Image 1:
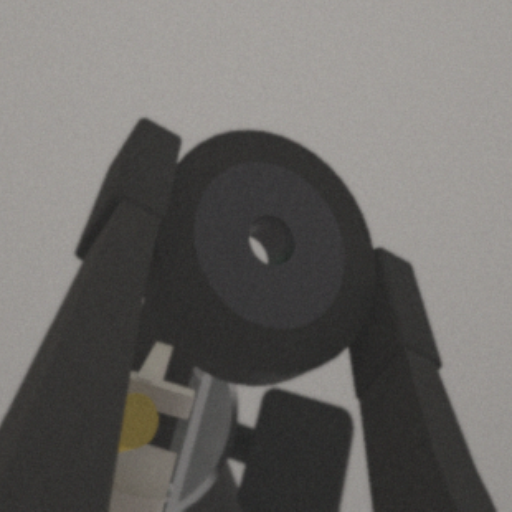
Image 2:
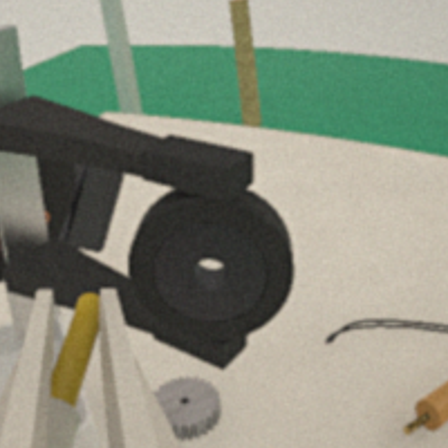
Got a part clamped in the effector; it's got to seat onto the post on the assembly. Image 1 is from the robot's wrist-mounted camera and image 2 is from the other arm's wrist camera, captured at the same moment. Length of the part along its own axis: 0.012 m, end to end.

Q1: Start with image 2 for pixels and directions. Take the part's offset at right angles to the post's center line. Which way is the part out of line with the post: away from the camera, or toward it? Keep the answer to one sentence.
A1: It is out of line toward the camera.

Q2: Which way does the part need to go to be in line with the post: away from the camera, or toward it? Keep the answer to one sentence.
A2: It needs to go away from the camera.

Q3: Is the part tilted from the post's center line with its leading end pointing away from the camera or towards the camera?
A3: Towards

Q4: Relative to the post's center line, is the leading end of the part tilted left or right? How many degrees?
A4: 2 degrees left

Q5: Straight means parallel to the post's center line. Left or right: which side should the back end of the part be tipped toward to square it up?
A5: Left
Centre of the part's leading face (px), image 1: [246, 259]
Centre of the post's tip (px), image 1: [135, 420]
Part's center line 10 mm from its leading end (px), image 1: [268, 242]
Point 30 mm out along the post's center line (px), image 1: [211, 395]
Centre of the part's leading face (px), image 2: [209, 275]
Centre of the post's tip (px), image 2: [92, 304]
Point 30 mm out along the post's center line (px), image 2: [111, 248]
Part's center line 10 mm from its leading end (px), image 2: [212, 257]
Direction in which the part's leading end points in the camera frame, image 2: [-0.19, 0.52, -0.83]
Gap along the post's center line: 0.29 cm
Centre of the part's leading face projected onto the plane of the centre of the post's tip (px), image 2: [209, 281]
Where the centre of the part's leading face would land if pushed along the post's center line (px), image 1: [239, 263]
